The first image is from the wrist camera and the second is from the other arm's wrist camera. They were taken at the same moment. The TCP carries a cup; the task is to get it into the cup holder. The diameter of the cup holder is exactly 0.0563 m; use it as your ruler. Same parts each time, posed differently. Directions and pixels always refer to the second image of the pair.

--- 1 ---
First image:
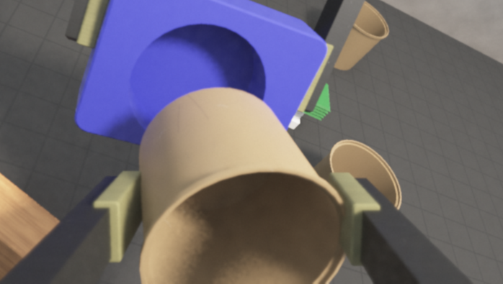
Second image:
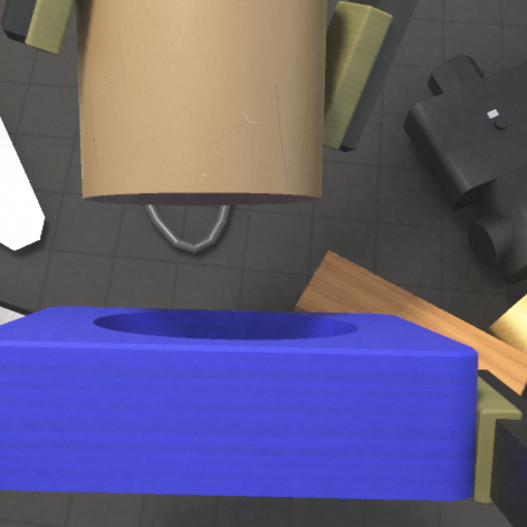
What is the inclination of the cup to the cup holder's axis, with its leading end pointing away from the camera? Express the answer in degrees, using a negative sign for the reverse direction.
0

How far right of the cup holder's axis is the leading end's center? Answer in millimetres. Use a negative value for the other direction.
-5.8

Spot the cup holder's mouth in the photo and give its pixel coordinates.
[225, 322]

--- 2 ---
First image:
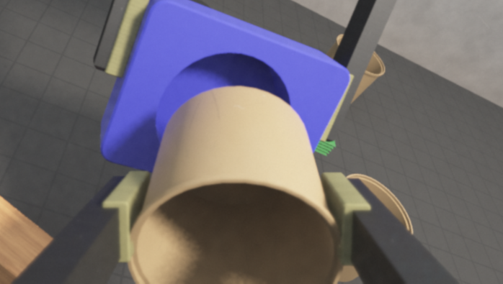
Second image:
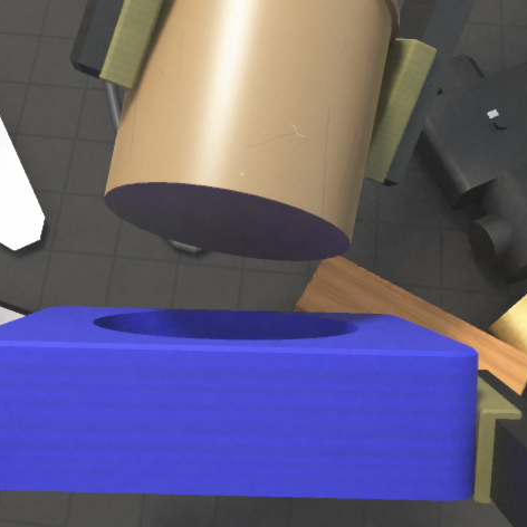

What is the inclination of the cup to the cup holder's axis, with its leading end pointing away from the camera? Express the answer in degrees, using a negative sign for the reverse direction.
-13

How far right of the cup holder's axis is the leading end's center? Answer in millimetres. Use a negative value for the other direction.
-0.3

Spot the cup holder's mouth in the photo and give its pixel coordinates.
[225, 322]
